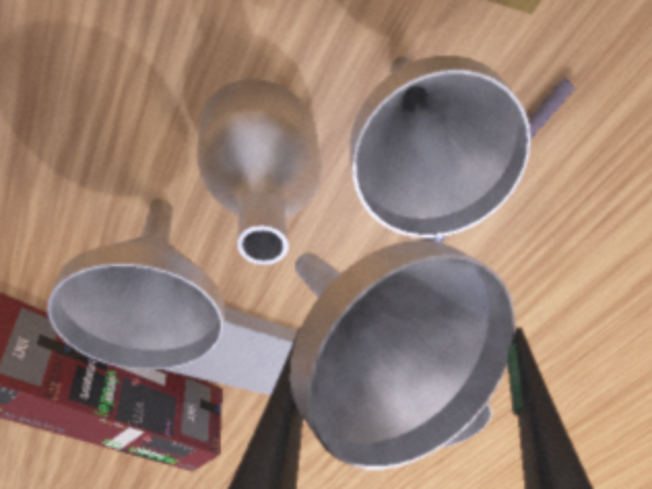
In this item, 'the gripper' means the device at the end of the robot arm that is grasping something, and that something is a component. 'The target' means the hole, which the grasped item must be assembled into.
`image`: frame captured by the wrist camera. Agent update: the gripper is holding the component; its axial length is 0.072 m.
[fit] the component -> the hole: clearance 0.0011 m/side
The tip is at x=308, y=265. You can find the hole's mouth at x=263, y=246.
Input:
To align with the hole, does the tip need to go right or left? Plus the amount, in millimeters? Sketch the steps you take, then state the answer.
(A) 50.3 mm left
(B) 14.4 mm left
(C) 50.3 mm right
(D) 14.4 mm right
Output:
Tip at x=308, y=265, hole at x=263, y=246
Gap along the axis ≈ 9.2 mm
Pushed straight in, it lands at x=306, y=248
Its miss has a component of 42.9 px right
Scale that way ≈ 2.98 px/mm
Offset = 42.9 / 2.98 = 14.4 mm
=> B

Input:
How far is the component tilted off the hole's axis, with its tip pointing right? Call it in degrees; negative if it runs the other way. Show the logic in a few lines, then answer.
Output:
Tip at x=308, y=265
50 mm back along its center line: x=378, y=331
If it were straight, that would be at x=320, y=386
The difference has a component of 58.1 px right
At about 3.68 px/mm, that's 58.1 / 3.68 = 15.8 mm
Its tail end leans asin(15.8 / 50) = 18° that way, so its tip points left
=> -18

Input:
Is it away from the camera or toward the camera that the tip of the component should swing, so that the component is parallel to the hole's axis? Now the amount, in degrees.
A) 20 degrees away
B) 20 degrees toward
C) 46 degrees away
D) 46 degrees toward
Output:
B

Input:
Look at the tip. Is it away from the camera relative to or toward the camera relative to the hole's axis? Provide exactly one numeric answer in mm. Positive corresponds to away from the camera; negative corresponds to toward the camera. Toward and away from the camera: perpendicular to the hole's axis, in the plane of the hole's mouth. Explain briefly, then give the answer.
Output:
Tip at x=308, y=265, hole at x=263, y=246
Gap along the axis ≈ 9.2 mm
Pushed straight in, it lands at x=306, y=248
Its miss has a component of 2.7 px away from the camera
Scale that way ≈ 2.29 px/mm
Offset = 2.7 / 2.29 = 1.2 mm
=> 1.2
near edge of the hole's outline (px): x=261, y=229
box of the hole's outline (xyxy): [241, 229, 284, 261]
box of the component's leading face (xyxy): [294, 252, 320, 278]
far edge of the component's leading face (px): x=309, y=278
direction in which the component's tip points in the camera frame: [-0.52, -0.46, 0.71]
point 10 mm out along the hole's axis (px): x=263, y=265
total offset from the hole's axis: 14.4 mm
